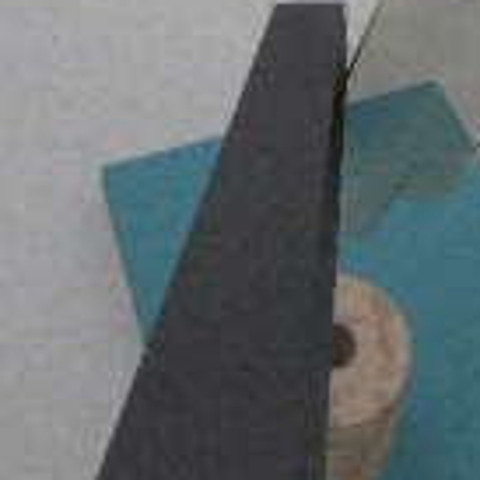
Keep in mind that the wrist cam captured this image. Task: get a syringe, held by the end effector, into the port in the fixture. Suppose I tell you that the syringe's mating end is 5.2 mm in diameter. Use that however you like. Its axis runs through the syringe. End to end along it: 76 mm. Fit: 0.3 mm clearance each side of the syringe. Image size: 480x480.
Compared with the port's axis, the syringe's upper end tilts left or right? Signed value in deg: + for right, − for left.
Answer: 11
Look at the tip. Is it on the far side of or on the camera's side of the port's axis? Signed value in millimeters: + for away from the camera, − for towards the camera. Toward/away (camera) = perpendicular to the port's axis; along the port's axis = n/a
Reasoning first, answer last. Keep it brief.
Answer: Tip at [356, 220], port at [332, 346]
Gap along the axis ≈ 27.0 mm
Pushed straight in, it lands at [330, 375]
Its miss has a component of 29.8 px towards the camera
Scale that way ≈ 8.59 px/mm
Offset = 29.8 / 8.59 = 3.5 mm
=> -3.5
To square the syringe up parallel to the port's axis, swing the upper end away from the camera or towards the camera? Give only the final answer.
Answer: Away
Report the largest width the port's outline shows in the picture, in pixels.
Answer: 50 px
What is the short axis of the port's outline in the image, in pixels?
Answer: 47 px
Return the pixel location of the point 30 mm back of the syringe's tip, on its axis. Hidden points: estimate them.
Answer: [457, 26]
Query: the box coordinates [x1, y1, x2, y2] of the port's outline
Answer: [307, 322, 357, 370]
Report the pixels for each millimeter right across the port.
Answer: 8.8
